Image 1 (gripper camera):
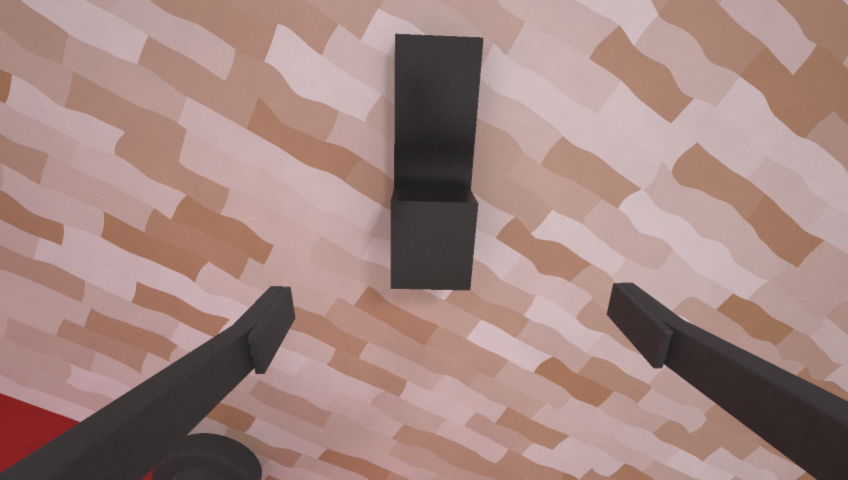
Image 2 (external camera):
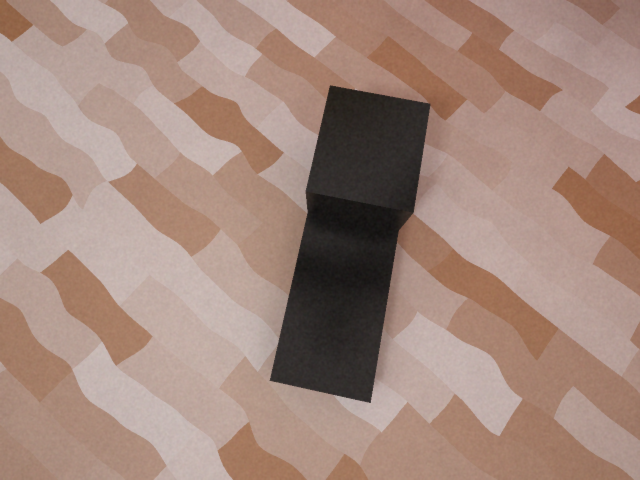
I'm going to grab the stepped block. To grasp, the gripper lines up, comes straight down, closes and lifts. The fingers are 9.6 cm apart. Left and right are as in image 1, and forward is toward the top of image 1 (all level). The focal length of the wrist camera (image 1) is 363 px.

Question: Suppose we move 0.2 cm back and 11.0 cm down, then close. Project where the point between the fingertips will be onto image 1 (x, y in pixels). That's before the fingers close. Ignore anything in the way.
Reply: (435, 206)

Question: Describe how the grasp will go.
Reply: It's held firmly, and lifts cleanly.
